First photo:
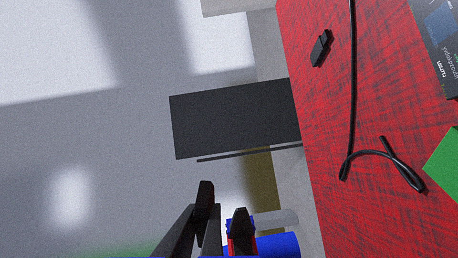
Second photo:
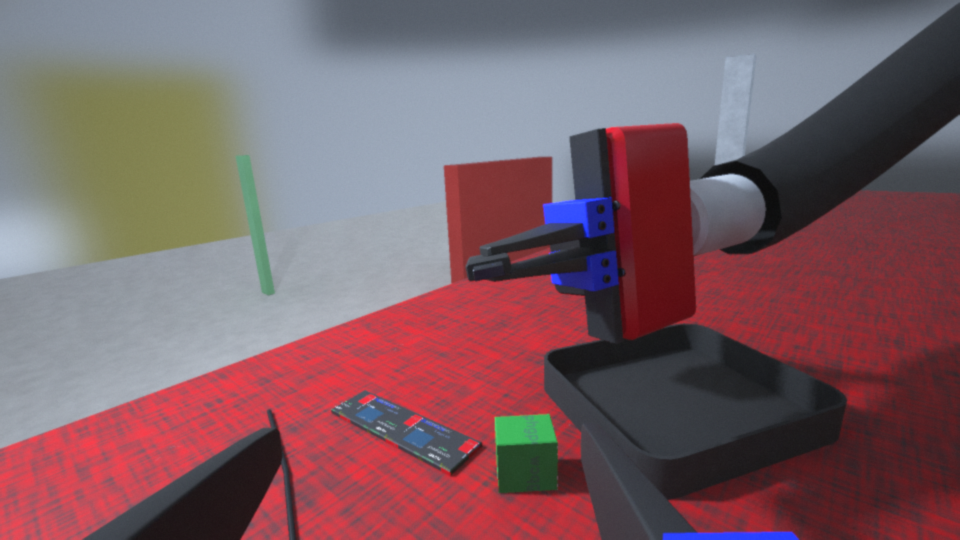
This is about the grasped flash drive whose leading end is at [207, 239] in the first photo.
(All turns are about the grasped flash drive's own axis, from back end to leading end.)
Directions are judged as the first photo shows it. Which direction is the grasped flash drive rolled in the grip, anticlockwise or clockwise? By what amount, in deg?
4° clockwise
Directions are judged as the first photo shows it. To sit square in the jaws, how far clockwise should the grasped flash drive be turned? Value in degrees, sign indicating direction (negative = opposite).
-4
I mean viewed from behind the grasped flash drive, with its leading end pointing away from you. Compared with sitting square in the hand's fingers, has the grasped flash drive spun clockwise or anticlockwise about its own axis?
clockwise
